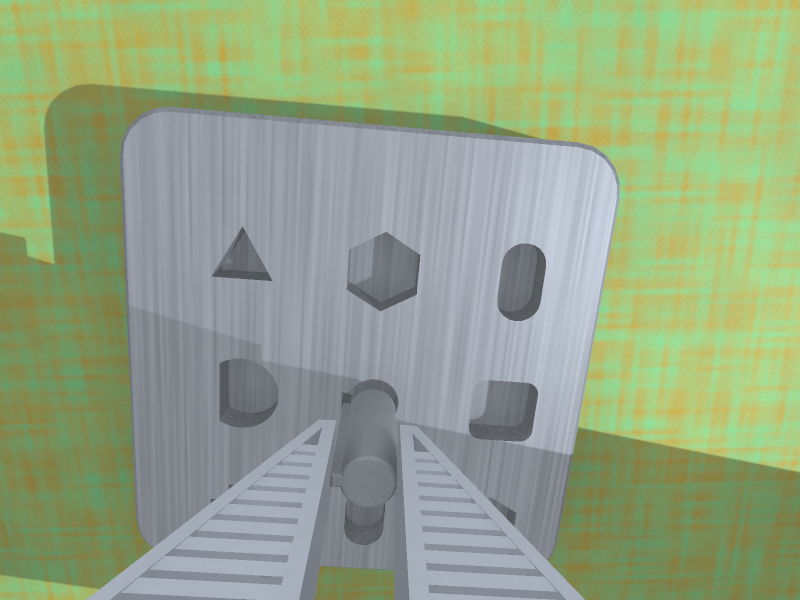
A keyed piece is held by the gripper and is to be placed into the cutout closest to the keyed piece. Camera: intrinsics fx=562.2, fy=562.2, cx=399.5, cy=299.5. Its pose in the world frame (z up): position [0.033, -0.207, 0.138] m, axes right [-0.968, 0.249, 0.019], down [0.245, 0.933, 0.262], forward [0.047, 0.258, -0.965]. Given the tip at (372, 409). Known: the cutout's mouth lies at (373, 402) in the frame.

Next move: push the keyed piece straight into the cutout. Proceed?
Yes. It's lined up and straight, so guide it straight in.
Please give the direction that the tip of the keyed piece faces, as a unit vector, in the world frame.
[0.00, 0.00, -1.00]
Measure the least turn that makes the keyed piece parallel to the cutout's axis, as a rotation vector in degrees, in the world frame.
[0, 0, 0]
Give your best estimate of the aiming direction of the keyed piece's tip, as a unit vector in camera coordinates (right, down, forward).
[-0.02, -0.26, 0.96]
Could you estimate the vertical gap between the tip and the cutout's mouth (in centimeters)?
0.36
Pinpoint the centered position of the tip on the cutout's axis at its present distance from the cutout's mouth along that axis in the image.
(372, 409)
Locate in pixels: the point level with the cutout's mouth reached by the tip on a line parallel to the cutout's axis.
(373, 402)
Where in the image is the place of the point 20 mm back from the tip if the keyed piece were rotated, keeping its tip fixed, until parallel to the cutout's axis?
(370, 452)
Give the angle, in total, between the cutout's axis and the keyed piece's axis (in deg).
0
